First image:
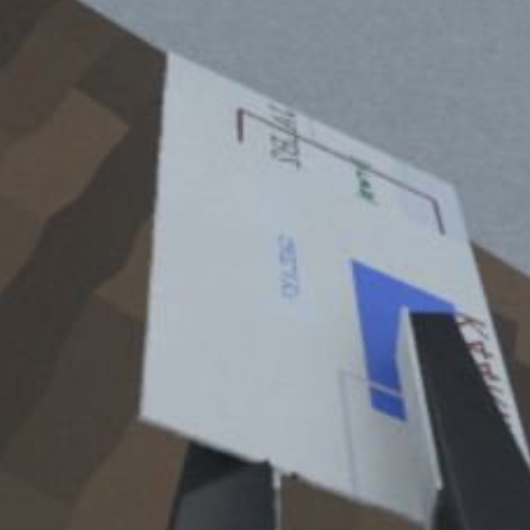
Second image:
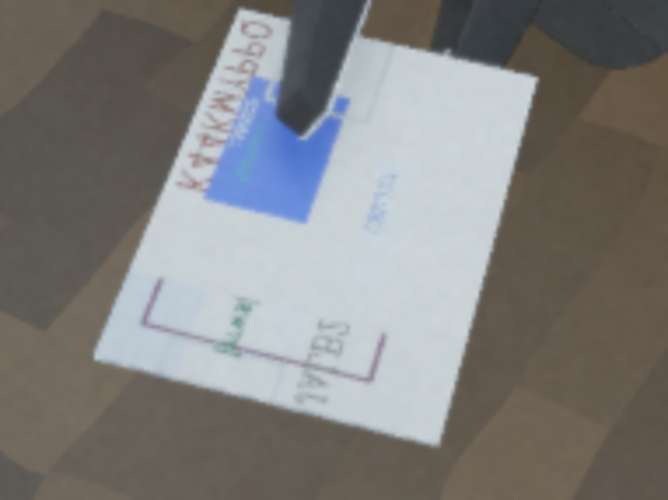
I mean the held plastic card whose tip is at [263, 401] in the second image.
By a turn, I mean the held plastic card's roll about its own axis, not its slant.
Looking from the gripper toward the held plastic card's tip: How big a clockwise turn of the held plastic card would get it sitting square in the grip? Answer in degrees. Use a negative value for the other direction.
-27
